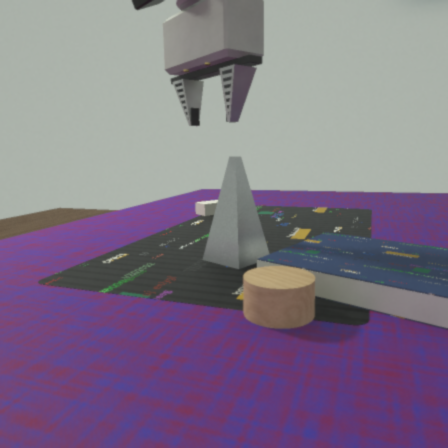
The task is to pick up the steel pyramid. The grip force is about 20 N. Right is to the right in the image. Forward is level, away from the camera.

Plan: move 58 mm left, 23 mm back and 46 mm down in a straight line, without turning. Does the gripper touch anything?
No.
